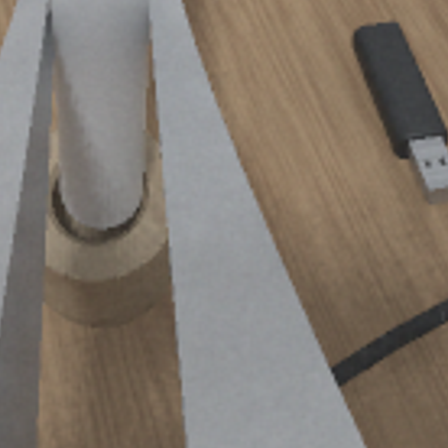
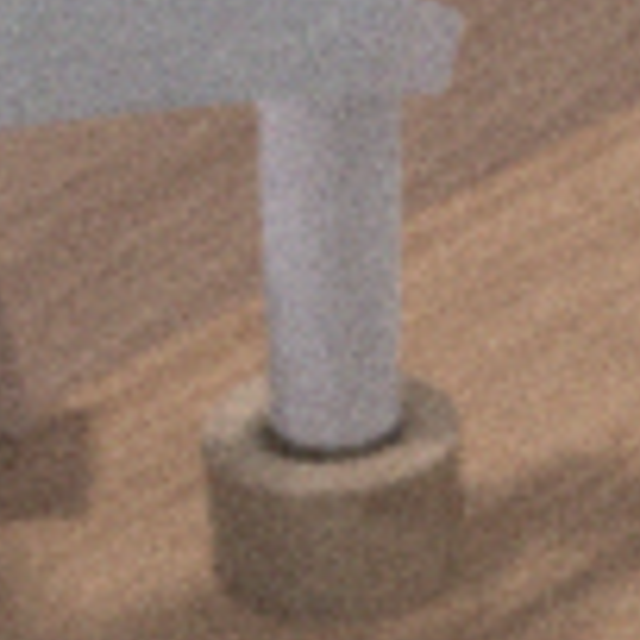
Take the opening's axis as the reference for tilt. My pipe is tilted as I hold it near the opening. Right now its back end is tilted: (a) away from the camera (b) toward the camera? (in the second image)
b

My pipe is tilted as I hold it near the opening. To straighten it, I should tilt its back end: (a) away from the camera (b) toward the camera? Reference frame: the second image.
a

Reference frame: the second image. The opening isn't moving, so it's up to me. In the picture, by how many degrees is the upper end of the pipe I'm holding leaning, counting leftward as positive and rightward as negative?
-2°

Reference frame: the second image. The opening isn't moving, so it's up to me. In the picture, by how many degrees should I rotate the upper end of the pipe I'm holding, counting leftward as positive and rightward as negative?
2°

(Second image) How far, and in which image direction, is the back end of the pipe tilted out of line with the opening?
2° to the right
